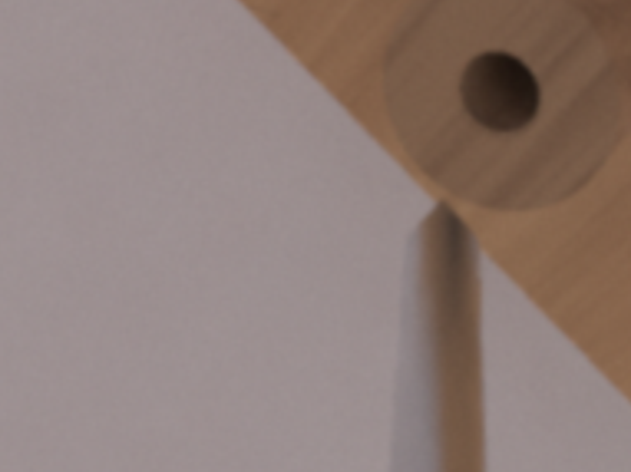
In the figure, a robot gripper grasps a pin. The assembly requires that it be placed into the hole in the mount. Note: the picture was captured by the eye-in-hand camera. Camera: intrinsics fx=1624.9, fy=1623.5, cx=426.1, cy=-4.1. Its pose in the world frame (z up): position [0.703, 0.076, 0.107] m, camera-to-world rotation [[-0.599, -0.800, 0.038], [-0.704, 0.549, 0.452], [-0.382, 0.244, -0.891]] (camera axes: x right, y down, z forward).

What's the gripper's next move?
Tilt the pin's rear end 21° to the left, pivoting on its tip. Shift the pin 4 mm toward the top of the picture. Then slide it straight in.
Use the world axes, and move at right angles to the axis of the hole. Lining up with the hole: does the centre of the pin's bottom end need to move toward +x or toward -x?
+x
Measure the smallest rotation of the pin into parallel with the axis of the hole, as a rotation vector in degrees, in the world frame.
[-15, 15, 0]
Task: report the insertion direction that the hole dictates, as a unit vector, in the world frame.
[0.00, 0.00, -1.00]
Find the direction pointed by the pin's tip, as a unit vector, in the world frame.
[0.26, 0.26, -0.93]
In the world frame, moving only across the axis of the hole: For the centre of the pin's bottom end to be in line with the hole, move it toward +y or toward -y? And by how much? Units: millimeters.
-y, 3 mm
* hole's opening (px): (497, 93)
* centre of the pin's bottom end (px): (442, 204)
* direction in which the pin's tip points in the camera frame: [0.02, -0.30, 0.96]
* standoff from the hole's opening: 8 mm
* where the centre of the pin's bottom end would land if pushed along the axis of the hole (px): (494, 155)
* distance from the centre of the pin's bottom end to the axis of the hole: 4 mm
